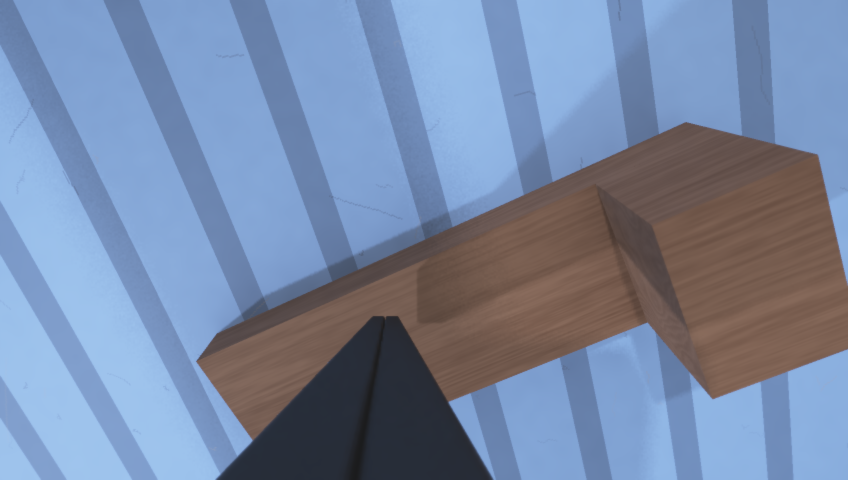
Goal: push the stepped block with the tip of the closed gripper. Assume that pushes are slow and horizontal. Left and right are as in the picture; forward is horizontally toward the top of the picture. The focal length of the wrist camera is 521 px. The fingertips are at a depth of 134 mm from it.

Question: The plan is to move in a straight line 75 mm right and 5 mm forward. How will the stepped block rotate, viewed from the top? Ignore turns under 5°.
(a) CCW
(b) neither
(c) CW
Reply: b

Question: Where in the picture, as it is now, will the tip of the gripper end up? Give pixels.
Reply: (682, 324)
